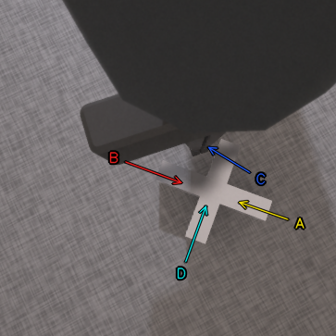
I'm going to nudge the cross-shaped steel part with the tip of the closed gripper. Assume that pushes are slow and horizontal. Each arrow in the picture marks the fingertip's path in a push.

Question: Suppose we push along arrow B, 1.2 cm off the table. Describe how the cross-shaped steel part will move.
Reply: It slides along with almost no turn.
